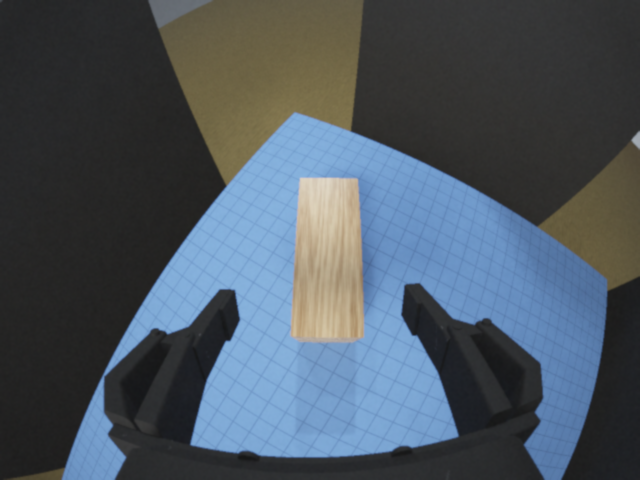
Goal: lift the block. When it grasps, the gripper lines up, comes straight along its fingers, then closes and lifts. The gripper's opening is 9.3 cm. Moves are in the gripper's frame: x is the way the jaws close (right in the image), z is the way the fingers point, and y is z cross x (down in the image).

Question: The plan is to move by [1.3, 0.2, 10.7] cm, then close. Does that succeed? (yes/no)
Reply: yes

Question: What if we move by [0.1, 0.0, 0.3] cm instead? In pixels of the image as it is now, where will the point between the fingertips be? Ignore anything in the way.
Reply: [322, 301]

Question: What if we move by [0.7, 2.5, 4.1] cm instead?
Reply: [330, 307]

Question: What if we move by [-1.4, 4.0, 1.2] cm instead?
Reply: [300, 347]

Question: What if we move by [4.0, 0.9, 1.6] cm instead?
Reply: [384, 301]
